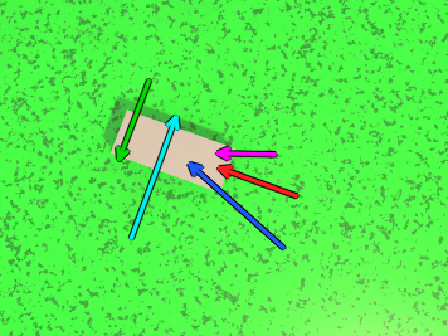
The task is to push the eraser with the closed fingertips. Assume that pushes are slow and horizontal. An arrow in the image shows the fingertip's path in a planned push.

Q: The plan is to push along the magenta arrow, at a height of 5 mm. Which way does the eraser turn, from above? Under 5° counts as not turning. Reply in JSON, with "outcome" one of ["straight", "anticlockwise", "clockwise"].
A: {"outcome": "straight"}
